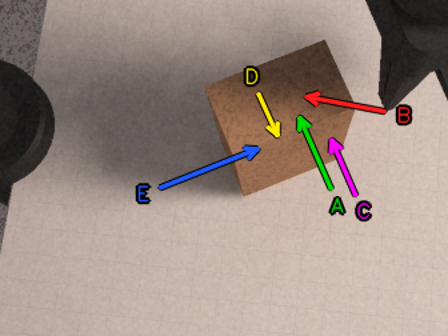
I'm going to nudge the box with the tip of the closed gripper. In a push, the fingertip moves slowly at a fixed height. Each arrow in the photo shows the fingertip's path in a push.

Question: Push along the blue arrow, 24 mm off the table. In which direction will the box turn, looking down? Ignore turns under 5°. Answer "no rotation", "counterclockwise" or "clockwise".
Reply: no rotation
